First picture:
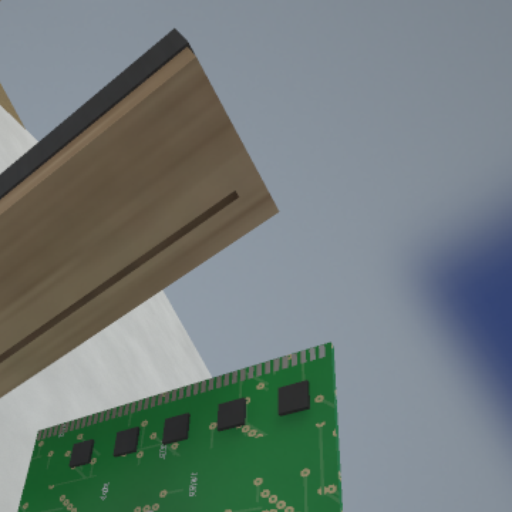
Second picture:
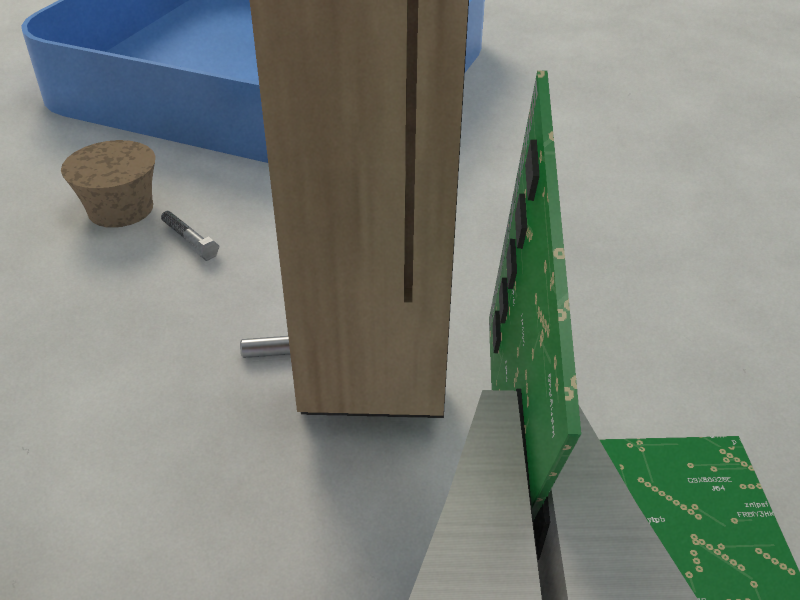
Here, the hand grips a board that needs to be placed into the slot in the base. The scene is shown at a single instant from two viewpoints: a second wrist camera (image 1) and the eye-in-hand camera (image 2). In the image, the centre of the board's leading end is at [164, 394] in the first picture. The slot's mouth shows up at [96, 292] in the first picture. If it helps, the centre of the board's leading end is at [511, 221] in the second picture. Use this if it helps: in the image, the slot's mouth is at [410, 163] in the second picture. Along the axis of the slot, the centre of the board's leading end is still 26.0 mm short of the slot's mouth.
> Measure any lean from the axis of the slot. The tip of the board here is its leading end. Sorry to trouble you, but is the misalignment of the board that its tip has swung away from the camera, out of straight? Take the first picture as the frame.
No

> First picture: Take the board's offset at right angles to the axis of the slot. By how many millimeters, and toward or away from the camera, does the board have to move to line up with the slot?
19 mm toward the camera.

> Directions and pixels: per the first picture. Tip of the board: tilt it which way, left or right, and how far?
18.7° to the left

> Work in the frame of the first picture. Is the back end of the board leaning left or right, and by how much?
Left, 18.7°
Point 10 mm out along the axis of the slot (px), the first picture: [100, 312]
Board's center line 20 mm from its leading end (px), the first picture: [155, 458]
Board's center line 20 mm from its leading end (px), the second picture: [516, 308]
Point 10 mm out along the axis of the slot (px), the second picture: [409, 187]
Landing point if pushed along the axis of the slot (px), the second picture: [502, 154]
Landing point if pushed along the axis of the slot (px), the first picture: [145, 336]

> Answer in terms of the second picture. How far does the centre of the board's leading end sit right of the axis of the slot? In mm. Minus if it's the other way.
+21
